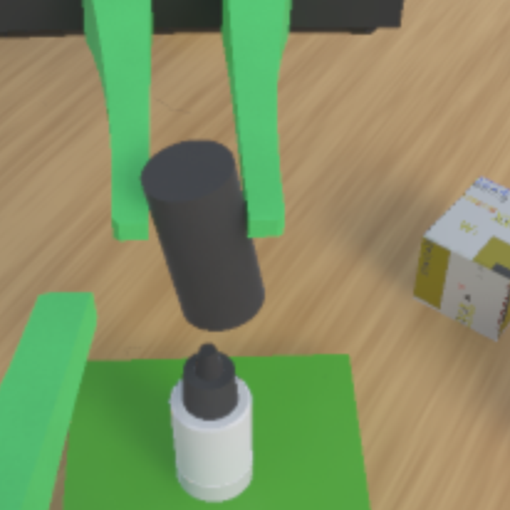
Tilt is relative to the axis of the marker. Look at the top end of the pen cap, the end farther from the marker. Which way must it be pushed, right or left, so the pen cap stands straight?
Right
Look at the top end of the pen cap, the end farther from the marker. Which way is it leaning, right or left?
Left
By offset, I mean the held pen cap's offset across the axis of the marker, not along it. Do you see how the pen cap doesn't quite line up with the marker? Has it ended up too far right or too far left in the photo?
It's ended up too far right.
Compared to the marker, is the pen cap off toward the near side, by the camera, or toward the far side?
Toward the far side, 2.6 mm.
